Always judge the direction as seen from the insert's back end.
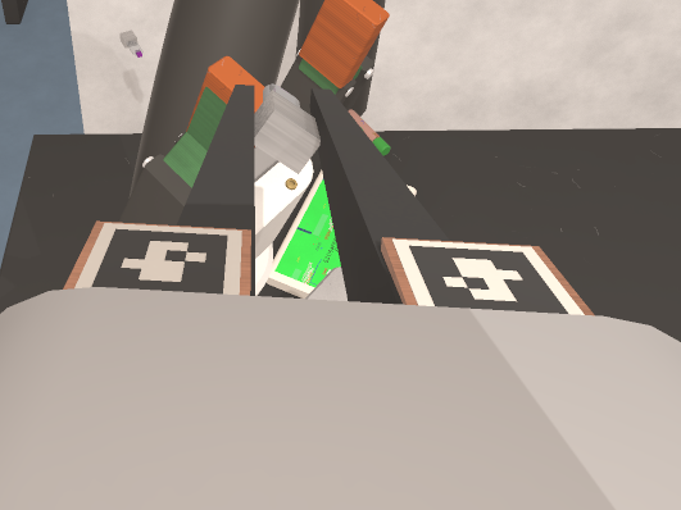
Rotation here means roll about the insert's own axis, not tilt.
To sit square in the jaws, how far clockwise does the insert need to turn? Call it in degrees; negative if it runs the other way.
-32
